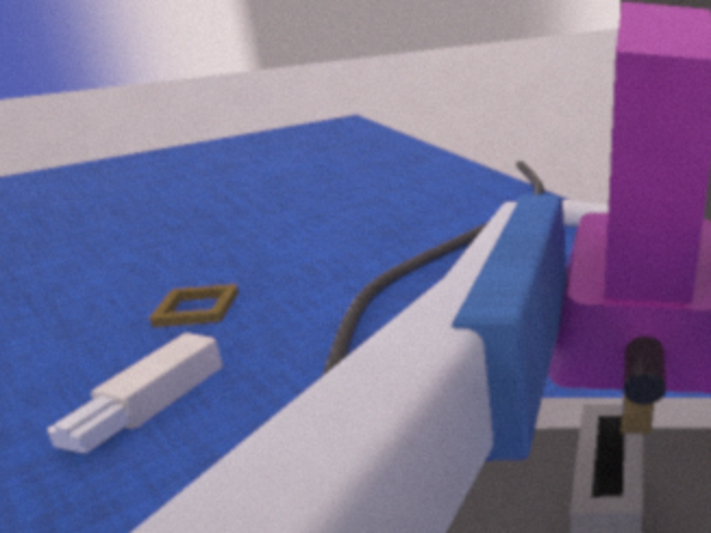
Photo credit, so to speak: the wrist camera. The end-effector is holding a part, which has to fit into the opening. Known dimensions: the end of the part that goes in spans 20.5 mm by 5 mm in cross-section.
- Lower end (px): (636, 391)
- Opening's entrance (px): (609, 453)
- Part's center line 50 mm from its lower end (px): (659, 129)
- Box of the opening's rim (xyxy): [590, 415, 626, 497]
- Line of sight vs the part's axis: 45°
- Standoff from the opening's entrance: 12 mm
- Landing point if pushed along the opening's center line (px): (635, 442)

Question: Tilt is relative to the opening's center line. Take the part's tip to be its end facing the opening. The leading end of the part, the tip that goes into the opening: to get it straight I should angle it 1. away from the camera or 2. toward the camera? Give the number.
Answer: 2

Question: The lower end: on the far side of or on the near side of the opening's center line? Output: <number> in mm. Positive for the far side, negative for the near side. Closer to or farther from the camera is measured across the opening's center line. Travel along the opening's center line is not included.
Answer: 3

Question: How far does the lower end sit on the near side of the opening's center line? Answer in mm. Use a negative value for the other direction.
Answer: -3

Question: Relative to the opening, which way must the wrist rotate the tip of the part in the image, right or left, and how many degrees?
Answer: Right, 3 degrees
